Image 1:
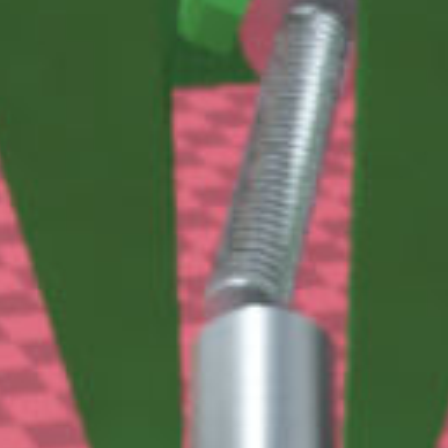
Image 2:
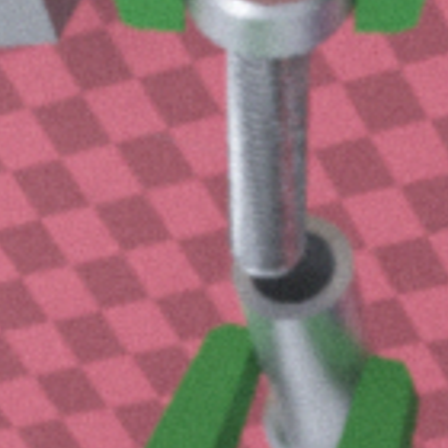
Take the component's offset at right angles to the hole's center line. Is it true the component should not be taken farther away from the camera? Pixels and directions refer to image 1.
No

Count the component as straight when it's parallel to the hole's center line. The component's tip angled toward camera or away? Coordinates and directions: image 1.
toward

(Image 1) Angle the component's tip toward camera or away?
away

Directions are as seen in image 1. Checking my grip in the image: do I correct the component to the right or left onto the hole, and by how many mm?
Right, 1.3 mm

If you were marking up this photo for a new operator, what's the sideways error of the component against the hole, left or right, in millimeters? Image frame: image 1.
Left, 1.3 mm

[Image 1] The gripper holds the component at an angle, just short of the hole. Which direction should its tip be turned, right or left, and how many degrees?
Right, 9.1 degrees

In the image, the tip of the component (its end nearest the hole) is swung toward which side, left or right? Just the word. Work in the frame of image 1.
left

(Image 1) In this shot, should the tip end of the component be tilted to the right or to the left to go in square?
It should be tilted to the right.
